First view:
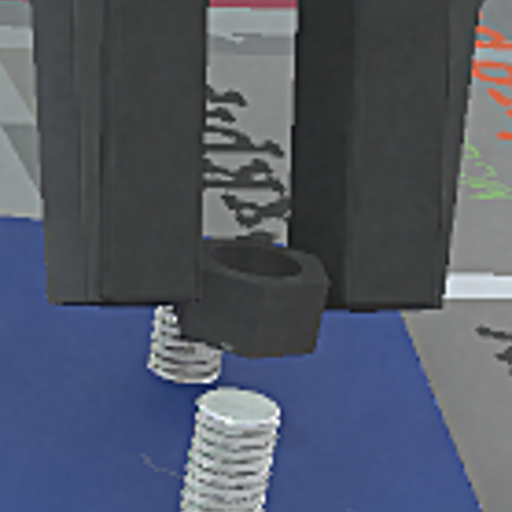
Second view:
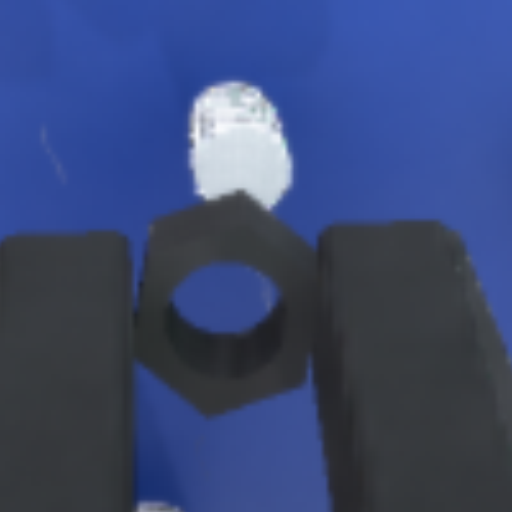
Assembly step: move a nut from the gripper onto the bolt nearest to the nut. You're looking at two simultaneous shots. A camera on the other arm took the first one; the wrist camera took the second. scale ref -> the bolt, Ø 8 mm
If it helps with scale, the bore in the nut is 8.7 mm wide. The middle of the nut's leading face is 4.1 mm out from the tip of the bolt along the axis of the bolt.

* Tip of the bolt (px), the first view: (239, 404)
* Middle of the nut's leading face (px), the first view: (242, 332)
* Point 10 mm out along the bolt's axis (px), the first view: (257, 299)
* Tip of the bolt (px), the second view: (242, 171)
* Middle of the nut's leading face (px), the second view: (224, 278)
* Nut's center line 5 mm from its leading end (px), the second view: (226, 309)
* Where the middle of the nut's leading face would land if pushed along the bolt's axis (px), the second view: (221, 257)
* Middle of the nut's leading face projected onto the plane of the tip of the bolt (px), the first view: (235, 374)

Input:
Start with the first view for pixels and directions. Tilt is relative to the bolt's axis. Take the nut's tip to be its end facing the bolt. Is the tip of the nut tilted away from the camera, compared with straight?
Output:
No

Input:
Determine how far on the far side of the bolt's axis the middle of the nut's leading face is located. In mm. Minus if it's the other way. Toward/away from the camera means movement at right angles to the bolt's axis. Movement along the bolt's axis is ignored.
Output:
7.1

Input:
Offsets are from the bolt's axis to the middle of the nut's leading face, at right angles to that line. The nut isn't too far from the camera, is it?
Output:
Yes, it is.
